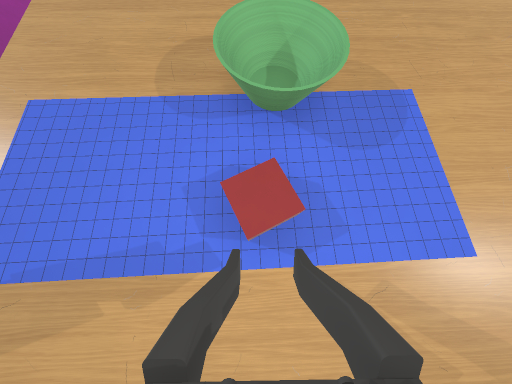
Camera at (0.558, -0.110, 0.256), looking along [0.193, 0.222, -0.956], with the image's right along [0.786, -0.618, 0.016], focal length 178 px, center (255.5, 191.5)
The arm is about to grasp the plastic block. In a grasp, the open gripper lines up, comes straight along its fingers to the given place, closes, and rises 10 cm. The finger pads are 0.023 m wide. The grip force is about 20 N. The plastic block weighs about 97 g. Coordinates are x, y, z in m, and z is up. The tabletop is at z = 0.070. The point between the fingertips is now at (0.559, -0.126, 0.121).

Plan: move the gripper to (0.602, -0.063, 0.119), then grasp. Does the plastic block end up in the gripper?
No

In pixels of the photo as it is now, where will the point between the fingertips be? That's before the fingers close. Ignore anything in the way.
(259, 167)

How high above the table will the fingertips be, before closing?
0.049 m

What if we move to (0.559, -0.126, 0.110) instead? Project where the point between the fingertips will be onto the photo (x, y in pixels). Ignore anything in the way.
(266, 262)

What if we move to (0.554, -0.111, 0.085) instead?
(250, 249)

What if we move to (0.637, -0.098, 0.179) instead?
(358, 127)
